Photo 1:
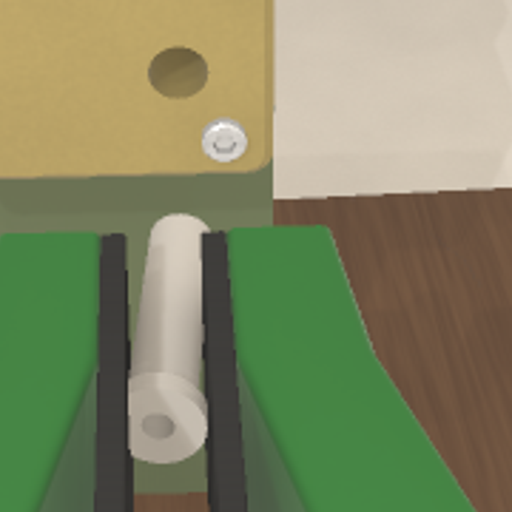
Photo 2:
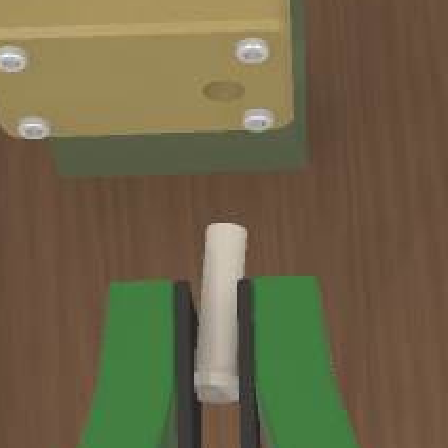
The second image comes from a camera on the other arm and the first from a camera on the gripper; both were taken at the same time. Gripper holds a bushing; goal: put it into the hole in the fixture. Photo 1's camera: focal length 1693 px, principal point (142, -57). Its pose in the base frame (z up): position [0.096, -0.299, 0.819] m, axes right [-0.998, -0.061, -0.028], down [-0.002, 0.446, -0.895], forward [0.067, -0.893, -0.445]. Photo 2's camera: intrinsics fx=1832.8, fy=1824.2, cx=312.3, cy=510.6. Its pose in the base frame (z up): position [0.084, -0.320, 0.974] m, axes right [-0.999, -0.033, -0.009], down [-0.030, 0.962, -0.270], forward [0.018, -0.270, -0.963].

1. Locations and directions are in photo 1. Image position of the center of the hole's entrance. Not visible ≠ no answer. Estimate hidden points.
(178, 73)
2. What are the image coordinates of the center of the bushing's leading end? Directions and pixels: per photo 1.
(181, 239)
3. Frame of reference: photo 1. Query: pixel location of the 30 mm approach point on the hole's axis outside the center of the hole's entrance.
(186, 242)
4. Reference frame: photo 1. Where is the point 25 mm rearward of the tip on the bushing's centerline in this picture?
(159, 416)
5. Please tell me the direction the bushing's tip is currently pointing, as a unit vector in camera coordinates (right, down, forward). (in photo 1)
[0.10, -0.45, 0.89]
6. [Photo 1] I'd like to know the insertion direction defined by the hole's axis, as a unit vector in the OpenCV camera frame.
[-0.01, -0.44, 0.90]
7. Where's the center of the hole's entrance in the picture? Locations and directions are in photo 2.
(223, 91)
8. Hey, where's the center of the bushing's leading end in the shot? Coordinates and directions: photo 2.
(226, 231)
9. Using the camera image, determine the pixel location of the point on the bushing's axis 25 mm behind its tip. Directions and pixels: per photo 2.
(213, 386)
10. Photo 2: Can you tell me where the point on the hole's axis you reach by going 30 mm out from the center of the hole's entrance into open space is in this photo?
(227, 275)
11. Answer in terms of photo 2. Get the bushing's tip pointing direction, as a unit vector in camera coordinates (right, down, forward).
[0.07, -0.96, 0.27]
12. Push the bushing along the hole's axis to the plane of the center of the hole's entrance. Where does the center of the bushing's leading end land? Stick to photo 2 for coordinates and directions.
(224, 114)
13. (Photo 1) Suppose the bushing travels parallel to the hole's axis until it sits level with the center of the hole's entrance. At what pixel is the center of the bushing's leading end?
(176, 130)
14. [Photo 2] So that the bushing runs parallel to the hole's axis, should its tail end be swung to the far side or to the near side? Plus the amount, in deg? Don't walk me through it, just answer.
0°
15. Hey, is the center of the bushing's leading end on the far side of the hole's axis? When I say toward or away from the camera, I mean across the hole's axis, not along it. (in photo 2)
Yes
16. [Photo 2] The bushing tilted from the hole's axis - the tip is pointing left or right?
Right
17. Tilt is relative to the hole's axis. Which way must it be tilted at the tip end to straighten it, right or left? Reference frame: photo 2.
left
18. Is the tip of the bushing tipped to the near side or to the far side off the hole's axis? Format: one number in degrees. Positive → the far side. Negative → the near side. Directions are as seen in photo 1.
0
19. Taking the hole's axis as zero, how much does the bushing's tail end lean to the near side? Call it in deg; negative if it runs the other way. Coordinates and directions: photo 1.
0
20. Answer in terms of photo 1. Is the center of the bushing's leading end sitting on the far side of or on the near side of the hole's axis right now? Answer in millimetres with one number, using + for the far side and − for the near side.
7.3
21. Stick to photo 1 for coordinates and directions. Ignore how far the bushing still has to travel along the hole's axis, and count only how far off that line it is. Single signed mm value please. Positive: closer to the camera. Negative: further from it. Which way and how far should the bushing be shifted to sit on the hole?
7.3
